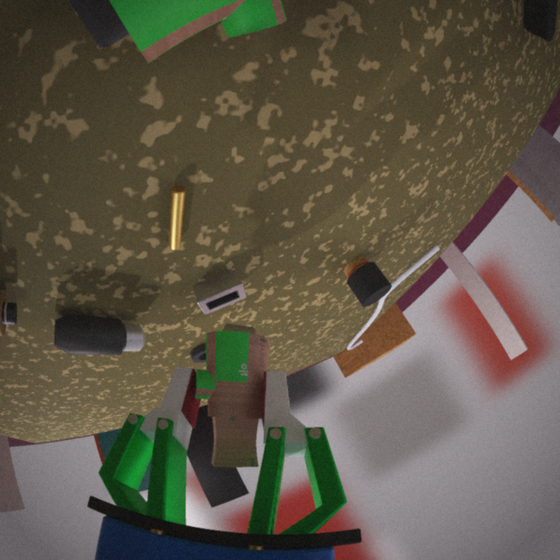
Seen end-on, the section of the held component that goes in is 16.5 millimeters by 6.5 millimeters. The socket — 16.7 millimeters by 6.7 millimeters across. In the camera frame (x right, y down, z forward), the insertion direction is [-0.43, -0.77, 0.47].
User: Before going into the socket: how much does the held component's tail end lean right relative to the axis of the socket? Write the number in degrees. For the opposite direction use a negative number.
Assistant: -25
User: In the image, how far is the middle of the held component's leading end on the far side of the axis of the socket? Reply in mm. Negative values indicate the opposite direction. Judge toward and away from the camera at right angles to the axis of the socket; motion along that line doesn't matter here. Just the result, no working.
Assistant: 6.1
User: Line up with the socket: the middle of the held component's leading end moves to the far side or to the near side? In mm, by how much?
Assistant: 6.1 mm to the near side
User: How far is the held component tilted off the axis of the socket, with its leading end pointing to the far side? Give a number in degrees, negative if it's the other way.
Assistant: -2
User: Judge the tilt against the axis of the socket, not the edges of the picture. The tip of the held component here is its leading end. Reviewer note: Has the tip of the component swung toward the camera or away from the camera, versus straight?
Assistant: The tip has swung 2° toward the camera.
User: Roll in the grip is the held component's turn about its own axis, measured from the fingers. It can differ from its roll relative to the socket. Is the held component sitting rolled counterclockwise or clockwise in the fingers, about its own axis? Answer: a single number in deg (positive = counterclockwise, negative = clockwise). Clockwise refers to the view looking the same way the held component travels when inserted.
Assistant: -23
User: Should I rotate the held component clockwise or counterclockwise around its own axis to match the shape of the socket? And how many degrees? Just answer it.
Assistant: 23 degrees counterclockwise
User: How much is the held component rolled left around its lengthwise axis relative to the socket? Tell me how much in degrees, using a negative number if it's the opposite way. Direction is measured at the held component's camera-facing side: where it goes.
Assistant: -23
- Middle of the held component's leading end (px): (238, 326)
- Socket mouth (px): (223, 300)
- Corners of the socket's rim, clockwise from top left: (207, 303), (236, 291), (238, 297), (210, 309)
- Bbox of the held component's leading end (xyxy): [224, 323, 253, 330]
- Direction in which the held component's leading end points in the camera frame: [0.00, -0.87, 0.49]
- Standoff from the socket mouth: 15.0 mm
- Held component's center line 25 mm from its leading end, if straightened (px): (257, 369)
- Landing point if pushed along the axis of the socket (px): (229, 303)
